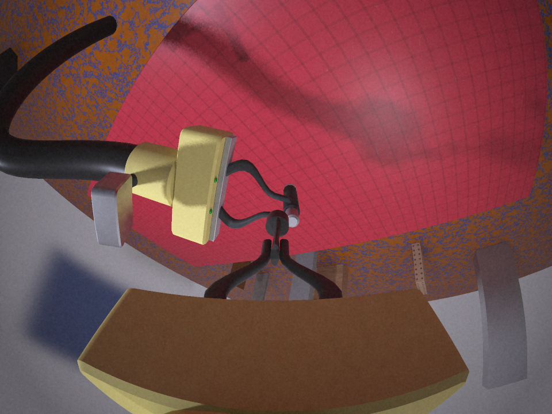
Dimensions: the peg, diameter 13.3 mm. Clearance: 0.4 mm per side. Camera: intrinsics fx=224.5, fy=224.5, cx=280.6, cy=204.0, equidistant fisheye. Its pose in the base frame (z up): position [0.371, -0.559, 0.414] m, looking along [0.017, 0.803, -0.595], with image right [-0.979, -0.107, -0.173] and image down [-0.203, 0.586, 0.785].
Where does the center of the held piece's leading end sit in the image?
[277, 219]
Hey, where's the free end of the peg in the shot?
[292, 221]
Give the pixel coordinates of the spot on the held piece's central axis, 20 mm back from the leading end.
[276, 231]
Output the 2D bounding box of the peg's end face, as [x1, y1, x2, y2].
[287, 217, 297, 226]
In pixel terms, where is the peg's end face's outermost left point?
[287, 222]
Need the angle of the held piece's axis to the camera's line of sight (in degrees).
26.3
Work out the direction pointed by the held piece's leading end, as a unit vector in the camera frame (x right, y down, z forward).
[0.02, -0.38, 0.92]
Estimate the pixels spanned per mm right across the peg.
1.1
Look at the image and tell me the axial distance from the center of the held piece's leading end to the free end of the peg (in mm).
22
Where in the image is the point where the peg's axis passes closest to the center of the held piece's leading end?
[293, 233]
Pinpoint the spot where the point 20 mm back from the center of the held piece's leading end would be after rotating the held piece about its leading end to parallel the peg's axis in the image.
[277, 231]
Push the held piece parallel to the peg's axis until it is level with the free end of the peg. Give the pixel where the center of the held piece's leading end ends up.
[278, 208]
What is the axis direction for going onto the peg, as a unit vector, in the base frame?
[0.08, 0.52, -0.85]
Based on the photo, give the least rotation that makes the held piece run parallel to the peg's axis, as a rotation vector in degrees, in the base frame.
[0, -1, 0]
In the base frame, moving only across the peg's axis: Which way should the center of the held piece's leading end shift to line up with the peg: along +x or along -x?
-x
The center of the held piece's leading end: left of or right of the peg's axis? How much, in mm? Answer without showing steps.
12 mm left
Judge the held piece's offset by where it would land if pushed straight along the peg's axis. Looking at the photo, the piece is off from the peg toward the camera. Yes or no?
Yes
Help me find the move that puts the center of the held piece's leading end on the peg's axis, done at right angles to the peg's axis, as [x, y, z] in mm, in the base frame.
[-14.9, 9.5, 4.4]
